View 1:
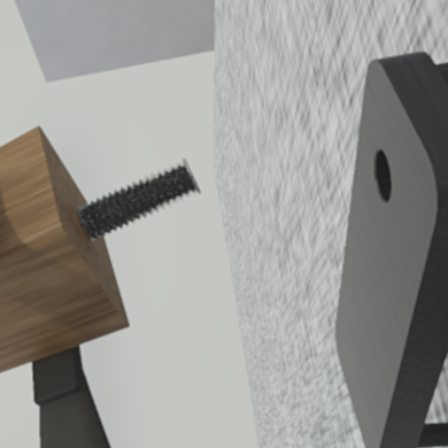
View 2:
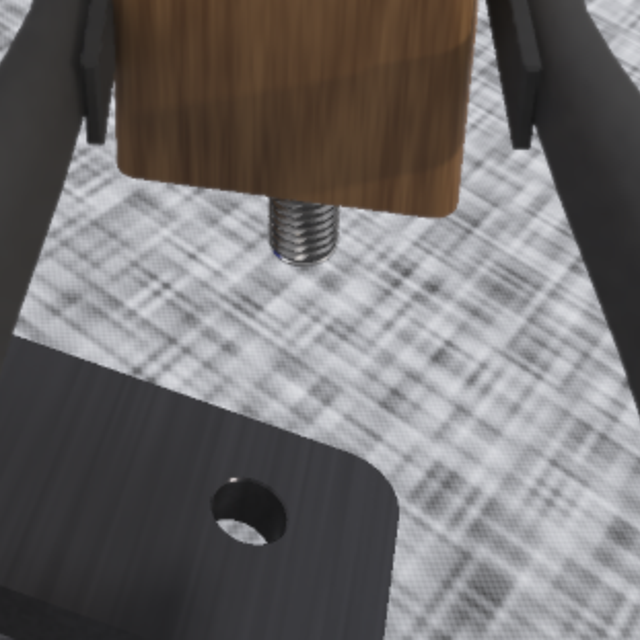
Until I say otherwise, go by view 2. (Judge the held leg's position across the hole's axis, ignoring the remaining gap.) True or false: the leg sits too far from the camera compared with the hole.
True

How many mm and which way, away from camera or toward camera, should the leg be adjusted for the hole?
10.8 mm toward the camera.

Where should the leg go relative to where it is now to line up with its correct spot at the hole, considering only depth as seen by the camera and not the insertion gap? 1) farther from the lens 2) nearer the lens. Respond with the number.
2

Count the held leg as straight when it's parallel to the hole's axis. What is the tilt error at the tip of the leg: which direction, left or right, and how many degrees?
Right, 12.5°

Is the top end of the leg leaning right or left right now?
Left

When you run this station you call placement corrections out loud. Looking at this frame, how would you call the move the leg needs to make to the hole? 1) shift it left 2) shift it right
2

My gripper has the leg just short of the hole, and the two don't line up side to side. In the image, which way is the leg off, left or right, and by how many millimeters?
Left, 4.8 mm

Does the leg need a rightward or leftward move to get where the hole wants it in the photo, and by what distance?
Rightward, 4.8 mm

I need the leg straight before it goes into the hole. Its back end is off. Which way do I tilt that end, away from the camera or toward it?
Away from the camera.

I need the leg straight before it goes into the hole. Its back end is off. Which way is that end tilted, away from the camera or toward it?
Toward the camera.
